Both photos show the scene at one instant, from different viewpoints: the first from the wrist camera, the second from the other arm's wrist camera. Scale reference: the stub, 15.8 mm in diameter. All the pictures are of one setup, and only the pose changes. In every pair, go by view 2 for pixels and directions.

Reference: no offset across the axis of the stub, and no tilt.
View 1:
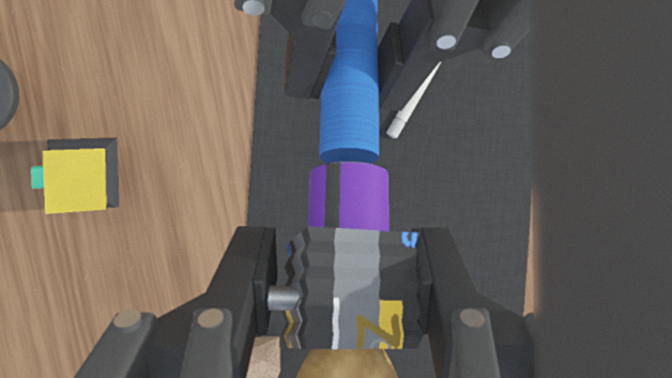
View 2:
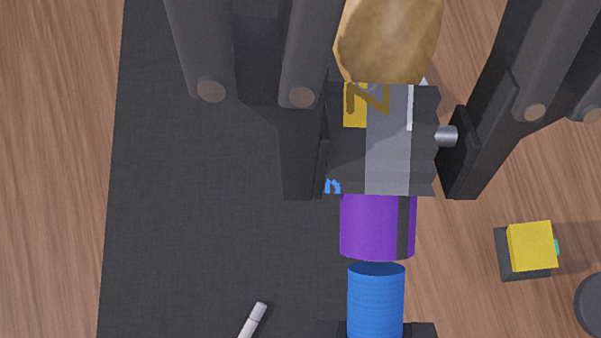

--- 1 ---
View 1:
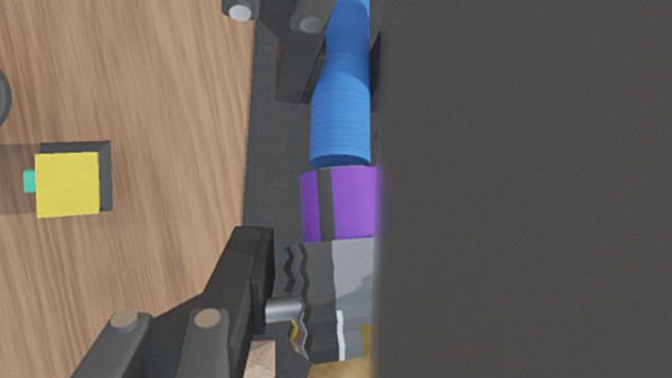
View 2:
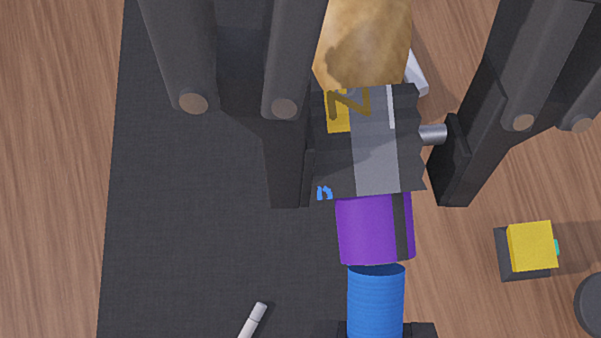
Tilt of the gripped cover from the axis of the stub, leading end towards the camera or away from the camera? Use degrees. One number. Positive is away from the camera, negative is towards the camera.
-6.4
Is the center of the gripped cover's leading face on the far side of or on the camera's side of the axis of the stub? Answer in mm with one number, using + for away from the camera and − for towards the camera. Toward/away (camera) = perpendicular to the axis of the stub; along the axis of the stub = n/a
-1.7
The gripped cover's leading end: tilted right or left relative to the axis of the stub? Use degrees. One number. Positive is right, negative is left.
7.2
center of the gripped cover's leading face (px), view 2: [378, 259]
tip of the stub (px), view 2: [376, 267]
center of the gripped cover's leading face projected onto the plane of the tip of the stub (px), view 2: [378, 269]
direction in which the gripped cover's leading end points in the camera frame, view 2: [0.09, 0.99, 0.11]

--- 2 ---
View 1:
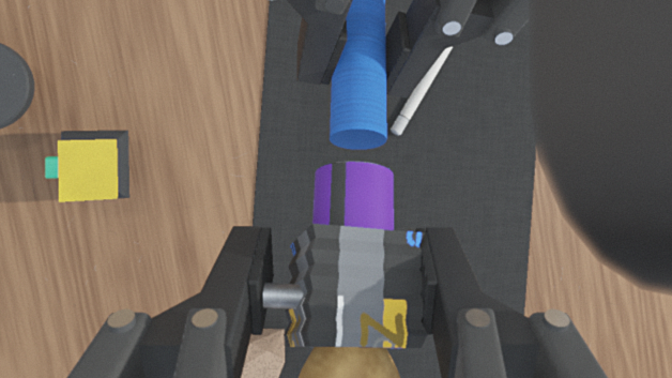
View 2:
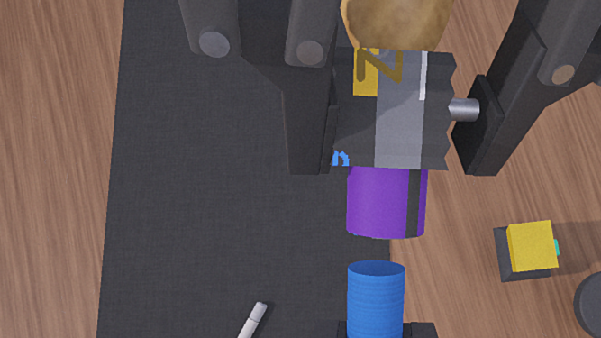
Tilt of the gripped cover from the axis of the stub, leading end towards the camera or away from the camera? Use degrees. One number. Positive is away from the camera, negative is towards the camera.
0.6
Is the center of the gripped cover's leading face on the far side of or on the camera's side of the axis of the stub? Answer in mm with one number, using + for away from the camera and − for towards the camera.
-3.1
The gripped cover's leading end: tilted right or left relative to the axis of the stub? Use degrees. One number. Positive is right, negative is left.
-0.7
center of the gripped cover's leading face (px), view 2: [385, 230]
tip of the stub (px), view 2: [376, 267]
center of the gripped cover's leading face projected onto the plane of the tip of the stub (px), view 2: [383, 271]
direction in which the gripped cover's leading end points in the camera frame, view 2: [-0.05, 0.97, 0.23]

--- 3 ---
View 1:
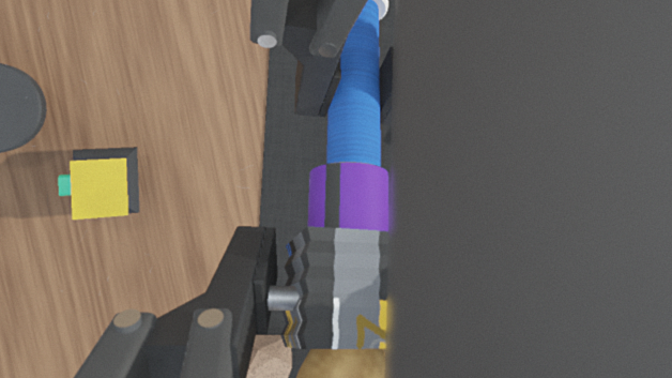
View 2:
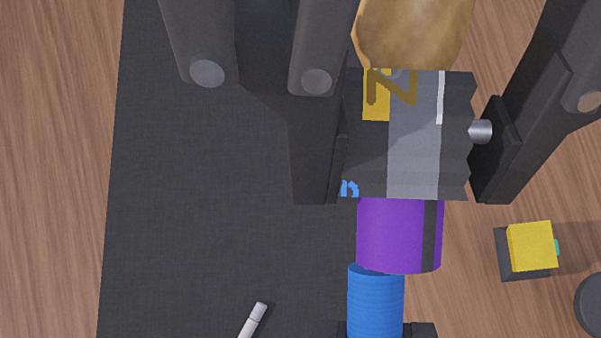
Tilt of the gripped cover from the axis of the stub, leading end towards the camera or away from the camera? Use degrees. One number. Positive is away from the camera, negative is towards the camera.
0.0
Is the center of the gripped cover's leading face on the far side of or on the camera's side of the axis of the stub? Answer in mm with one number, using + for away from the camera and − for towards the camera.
-13.9
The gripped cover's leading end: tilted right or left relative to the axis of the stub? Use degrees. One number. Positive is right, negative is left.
0.0
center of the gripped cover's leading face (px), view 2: [398, 262]
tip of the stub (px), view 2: [376, 267]
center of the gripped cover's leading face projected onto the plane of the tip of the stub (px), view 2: [397, 284]
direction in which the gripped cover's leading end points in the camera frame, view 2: [-0.04, 0.97, 0.22]

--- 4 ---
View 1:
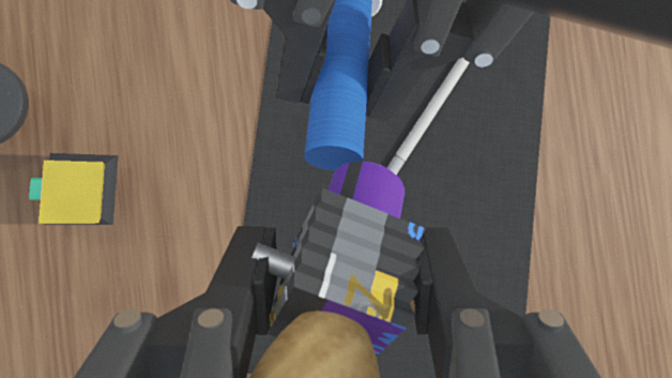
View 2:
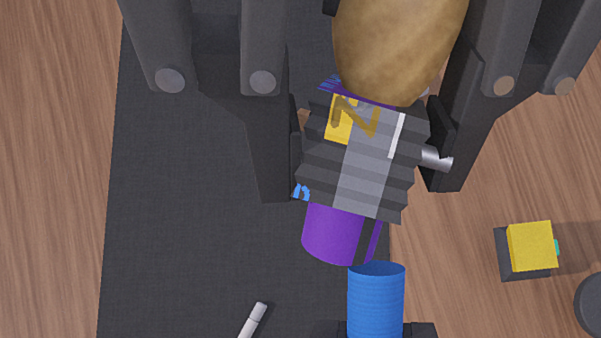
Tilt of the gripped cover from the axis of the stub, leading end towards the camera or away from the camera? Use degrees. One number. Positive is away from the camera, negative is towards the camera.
15.6
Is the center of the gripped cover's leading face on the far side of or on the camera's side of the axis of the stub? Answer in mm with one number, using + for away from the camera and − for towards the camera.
3.7
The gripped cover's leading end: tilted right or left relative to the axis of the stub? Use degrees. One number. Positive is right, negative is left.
-12.7
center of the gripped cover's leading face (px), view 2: [337, 246]
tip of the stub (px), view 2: [376, 267]
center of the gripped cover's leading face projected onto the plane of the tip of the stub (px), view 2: [337, 263]
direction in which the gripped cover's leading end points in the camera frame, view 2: [-0.27, 0.85, 0.45]
